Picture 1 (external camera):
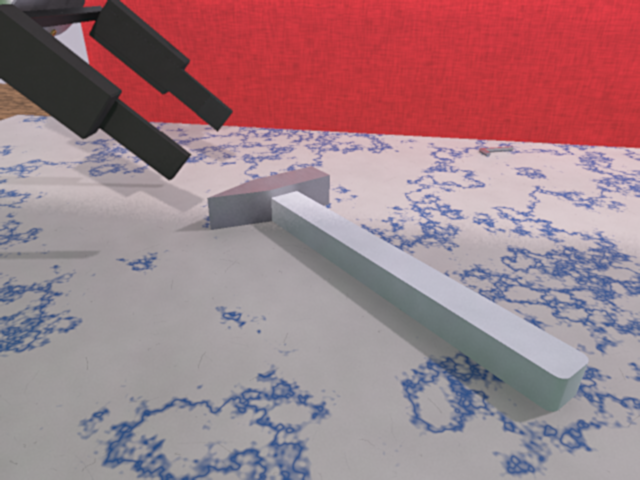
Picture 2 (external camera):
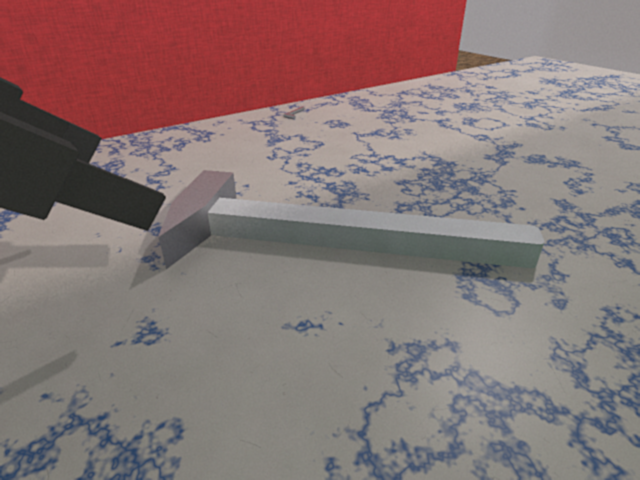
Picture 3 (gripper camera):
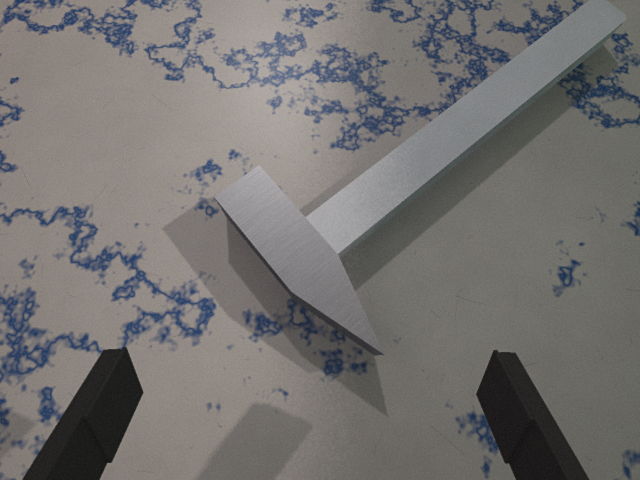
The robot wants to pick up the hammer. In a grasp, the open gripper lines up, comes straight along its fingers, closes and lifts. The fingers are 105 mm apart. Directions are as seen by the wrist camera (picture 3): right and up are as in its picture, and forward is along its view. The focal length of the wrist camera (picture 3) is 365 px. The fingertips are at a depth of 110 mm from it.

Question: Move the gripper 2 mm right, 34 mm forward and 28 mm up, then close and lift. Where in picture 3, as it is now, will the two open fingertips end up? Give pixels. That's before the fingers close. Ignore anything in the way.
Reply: (185, 268) and (451, 271)

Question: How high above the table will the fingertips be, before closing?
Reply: 32 mm

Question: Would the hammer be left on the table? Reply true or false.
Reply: true
